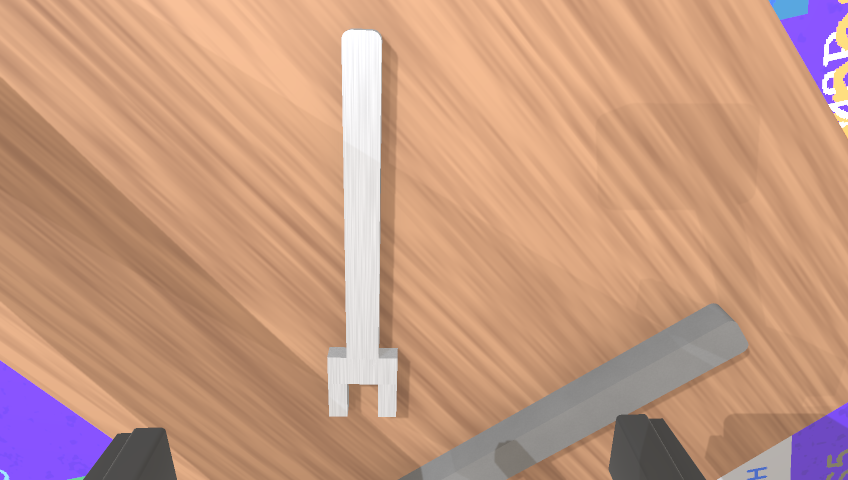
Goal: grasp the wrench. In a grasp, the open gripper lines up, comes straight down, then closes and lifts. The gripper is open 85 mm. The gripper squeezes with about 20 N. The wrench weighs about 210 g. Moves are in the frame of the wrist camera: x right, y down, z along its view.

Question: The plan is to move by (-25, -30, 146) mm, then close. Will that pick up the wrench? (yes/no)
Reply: yes
